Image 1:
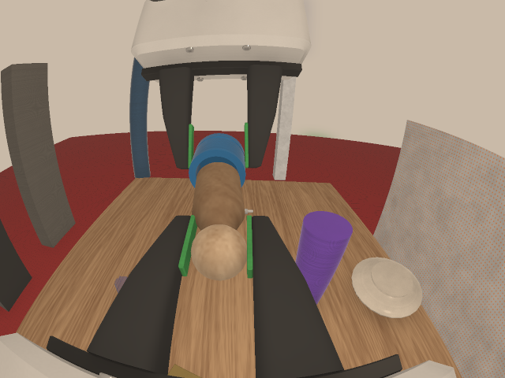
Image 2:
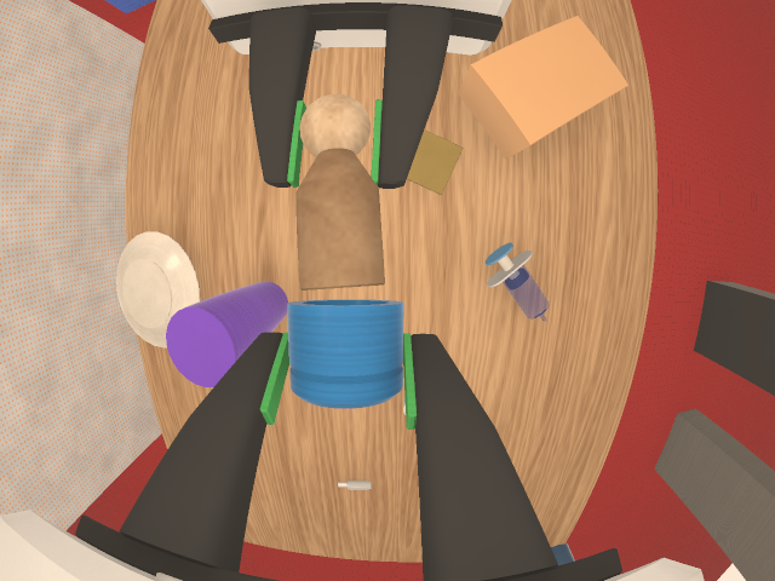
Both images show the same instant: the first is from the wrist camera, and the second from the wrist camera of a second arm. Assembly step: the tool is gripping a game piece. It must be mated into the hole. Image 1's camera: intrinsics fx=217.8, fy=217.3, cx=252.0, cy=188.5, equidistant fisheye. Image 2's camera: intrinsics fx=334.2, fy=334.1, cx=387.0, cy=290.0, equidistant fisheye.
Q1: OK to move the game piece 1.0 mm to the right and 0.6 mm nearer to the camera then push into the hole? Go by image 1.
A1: Not yet. That move goes the wrong way. Tilt the game piece's back end 4 degrees to the left, pivoting on its leading end. Shift the game piece 1.0 mm to the left and 0.6 mm nearer to the camera. Then push it straight in.
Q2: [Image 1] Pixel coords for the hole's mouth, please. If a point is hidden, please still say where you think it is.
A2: (216, 175)
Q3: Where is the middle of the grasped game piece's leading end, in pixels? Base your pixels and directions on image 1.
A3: (218, 180)
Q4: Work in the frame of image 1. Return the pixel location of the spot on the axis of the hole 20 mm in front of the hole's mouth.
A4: (214, 197)
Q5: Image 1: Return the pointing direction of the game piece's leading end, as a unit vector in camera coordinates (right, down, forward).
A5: [-0.13, -0.59, 0.80]
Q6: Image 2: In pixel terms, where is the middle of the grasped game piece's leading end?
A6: (342, 287)
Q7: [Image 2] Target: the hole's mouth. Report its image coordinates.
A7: (345, 302)
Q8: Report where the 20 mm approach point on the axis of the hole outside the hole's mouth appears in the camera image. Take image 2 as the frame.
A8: (345, 231)
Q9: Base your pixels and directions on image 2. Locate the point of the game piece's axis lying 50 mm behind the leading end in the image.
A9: (335, 125)
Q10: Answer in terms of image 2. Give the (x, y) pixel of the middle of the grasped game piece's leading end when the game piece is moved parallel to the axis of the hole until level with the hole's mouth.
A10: (342, 302)
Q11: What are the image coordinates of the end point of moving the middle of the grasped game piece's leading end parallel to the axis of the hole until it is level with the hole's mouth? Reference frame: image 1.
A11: (218, 176)
